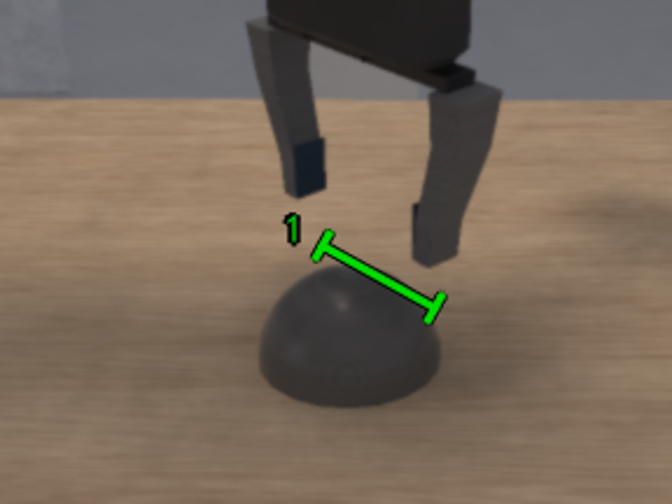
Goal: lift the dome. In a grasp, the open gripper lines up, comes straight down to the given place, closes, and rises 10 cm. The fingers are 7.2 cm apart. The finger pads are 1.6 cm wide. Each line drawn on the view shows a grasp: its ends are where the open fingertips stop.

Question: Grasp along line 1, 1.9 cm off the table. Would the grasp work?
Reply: No
